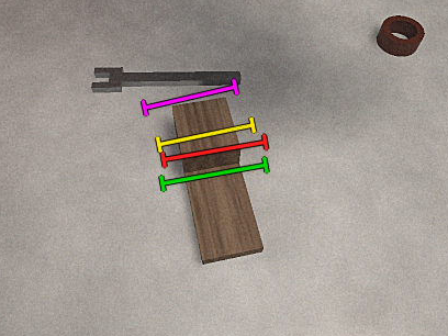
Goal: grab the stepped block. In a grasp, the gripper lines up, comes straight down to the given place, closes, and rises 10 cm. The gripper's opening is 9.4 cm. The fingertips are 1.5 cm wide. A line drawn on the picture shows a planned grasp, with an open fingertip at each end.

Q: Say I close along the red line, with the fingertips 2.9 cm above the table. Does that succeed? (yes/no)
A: yes
